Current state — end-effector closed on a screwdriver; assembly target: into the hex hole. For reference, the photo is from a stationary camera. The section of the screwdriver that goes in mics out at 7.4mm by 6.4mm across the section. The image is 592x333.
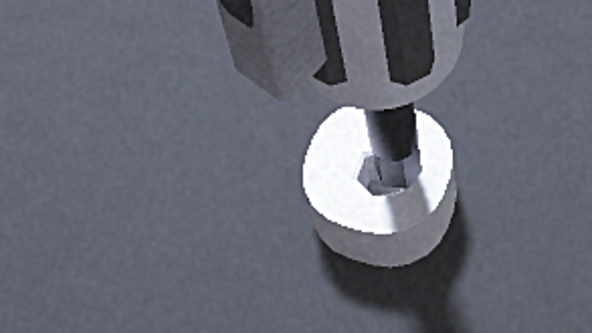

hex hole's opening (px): (381, 172)
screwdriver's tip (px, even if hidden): (398, 169)
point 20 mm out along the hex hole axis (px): (370, 109)
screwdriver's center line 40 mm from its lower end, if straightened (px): (377, 33)
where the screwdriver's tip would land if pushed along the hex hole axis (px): (399, 175)
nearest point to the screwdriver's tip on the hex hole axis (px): (380, 166)
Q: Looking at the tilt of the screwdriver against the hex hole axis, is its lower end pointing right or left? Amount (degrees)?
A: 0 deg
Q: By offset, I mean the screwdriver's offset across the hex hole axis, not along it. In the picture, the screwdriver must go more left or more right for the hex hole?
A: More left
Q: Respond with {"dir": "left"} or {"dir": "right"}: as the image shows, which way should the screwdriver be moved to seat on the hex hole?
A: {"dir": "left"}
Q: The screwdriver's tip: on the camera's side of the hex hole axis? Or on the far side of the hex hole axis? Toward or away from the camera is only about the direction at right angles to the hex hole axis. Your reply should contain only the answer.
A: camera's side
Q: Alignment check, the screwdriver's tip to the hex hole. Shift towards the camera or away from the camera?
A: away
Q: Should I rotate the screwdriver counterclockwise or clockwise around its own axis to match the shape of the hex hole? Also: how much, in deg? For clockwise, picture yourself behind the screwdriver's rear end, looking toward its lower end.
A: counterclockwise, 21 deg
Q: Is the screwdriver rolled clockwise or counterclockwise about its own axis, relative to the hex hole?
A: clockwise
